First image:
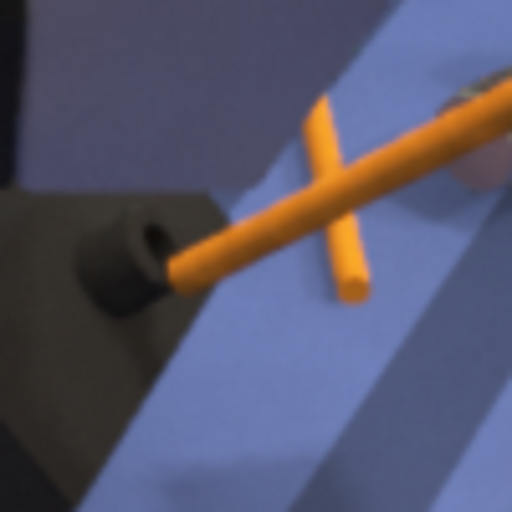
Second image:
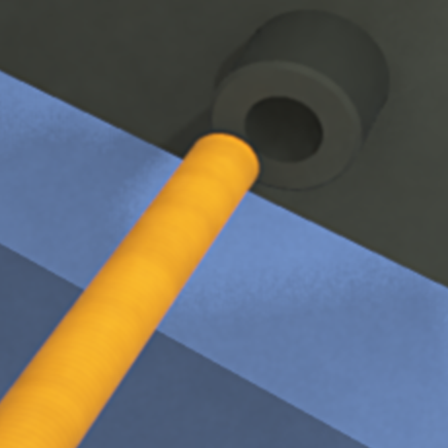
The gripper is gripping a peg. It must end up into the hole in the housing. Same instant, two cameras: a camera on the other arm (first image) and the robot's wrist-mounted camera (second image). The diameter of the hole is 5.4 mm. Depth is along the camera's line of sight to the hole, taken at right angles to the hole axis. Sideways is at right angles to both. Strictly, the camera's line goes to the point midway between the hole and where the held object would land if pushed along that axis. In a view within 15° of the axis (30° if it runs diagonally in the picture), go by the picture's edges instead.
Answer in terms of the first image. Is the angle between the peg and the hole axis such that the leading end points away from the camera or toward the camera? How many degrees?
1 deg away
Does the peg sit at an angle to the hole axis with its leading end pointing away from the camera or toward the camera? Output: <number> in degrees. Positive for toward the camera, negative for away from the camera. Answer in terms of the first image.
-1
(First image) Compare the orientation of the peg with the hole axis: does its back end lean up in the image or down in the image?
Down
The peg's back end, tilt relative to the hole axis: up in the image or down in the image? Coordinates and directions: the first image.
Down
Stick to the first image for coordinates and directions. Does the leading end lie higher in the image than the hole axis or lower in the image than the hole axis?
Lower
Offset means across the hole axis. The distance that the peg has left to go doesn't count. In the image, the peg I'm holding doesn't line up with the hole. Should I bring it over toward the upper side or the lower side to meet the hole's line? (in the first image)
upper
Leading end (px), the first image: (182, 277)
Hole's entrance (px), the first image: (160, 245)
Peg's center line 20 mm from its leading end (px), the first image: (320, 205)
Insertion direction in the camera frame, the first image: [-0.68, 0.37, 0.63]
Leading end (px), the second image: (224, 163)
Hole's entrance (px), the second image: (283, 129)
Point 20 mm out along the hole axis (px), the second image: (183, 297)
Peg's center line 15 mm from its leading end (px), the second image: (135, 288)
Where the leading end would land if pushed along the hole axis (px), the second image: (230, 154)
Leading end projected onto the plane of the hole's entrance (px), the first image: (174, 281)
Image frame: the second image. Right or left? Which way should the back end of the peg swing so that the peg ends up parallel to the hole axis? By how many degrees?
2 deg right
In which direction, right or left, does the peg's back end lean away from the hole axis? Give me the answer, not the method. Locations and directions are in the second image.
Left
